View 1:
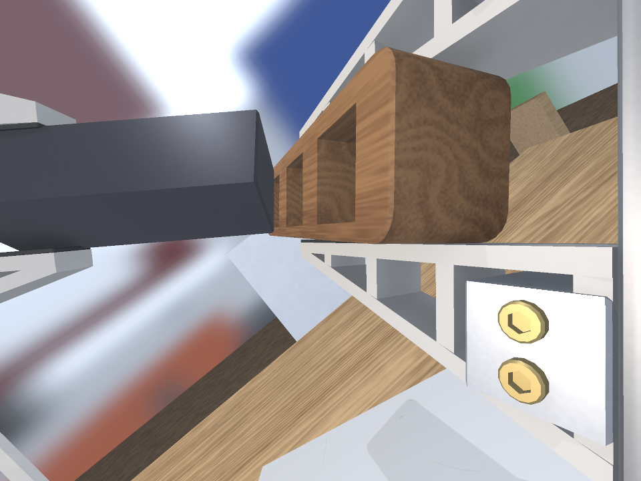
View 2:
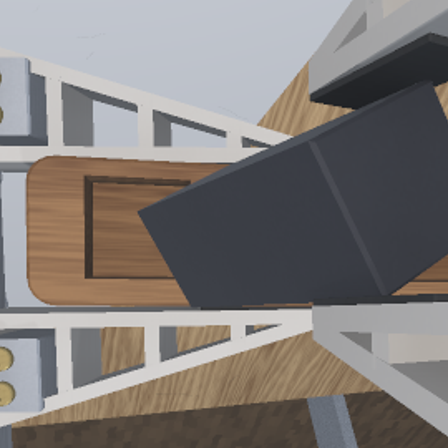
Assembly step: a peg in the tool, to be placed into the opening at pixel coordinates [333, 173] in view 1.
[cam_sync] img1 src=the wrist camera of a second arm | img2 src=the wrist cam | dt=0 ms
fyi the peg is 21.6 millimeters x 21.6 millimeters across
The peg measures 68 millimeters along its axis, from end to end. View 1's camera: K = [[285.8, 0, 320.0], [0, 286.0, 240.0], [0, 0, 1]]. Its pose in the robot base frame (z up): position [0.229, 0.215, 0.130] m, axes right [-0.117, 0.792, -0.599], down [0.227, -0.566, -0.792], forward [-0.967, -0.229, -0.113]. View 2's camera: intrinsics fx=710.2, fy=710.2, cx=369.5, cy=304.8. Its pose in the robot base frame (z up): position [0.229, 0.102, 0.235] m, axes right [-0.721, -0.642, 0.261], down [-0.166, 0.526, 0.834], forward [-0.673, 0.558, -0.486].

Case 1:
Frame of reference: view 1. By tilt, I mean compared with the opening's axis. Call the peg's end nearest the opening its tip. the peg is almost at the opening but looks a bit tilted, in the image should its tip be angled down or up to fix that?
its tip should be angled down.
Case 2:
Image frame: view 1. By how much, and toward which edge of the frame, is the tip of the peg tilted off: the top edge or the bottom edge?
8.7° toward the top edge
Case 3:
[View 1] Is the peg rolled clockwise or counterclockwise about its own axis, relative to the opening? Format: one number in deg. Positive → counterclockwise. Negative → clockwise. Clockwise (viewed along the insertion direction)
29.7
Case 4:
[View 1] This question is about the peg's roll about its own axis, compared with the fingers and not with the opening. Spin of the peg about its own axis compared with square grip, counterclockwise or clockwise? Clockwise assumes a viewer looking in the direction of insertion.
Counterclockwise
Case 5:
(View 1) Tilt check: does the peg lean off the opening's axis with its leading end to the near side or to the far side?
Near side
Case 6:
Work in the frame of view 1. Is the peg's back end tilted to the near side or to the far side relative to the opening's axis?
Far side
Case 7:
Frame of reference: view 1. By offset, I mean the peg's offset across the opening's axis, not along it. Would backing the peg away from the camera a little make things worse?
Yes
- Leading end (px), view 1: (267, 175)
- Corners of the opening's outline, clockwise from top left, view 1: (317, 138), (356, 102), (355, 221), (316, 224)
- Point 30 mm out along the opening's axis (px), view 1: (183, 161)
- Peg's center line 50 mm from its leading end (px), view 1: (68, 190)
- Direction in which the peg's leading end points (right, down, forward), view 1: [1.00, -0.08, 0.01]
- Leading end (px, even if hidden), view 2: (208, 236)
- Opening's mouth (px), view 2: (138, 228)
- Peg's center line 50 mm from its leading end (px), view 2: (337, 203)
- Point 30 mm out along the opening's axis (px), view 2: (131, 223)
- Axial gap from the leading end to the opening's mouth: 12 mm
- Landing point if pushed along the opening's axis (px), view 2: (205, 237)
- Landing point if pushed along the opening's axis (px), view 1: (313, 178)
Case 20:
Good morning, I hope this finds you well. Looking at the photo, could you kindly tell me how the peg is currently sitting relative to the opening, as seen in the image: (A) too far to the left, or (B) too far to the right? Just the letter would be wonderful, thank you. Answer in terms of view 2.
B
